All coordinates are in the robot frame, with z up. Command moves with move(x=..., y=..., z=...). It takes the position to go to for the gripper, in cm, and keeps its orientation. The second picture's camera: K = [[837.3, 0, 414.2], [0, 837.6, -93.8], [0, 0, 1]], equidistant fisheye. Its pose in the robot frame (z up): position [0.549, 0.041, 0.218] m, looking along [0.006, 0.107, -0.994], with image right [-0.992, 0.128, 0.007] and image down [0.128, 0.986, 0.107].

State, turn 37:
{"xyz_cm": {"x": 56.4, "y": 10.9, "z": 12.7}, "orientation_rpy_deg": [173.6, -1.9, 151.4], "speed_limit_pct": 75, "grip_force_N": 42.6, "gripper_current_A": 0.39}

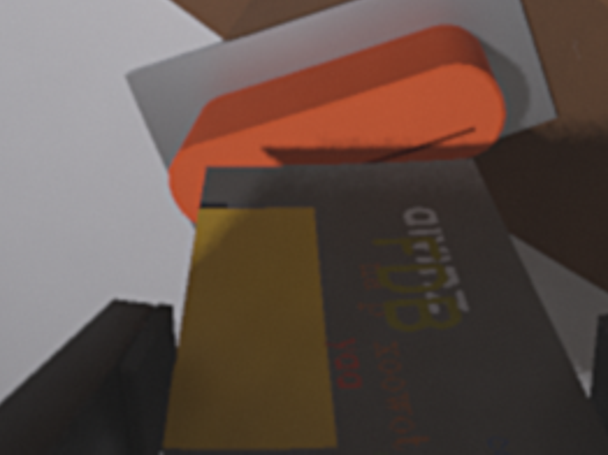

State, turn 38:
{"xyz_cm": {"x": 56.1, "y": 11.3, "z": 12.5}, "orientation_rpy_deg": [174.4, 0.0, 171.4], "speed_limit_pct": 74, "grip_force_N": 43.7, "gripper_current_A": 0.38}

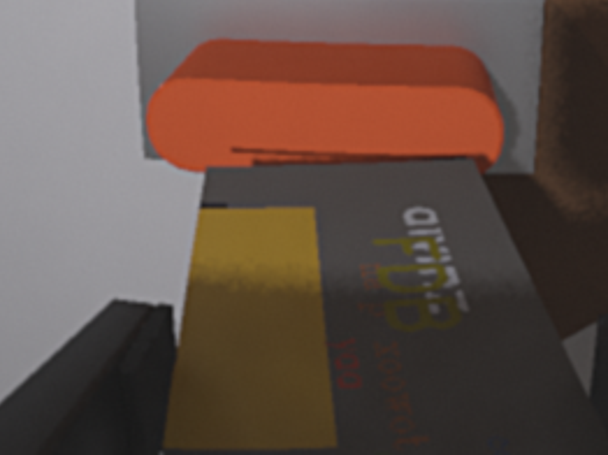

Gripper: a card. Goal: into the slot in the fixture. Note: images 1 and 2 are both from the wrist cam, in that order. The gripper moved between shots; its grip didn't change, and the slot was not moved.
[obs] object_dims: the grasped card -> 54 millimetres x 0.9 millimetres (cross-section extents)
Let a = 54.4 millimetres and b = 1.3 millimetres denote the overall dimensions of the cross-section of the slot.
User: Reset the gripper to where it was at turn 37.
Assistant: move(x=56.4, y=10.9, z=12.7)
